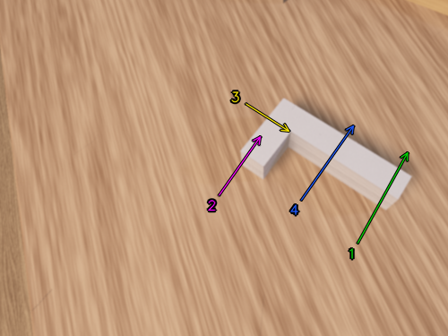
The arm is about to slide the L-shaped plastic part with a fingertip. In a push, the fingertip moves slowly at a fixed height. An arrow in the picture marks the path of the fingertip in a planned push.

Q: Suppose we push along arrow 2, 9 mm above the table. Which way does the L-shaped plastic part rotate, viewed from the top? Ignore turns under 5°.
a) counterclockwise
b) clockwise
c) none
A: b
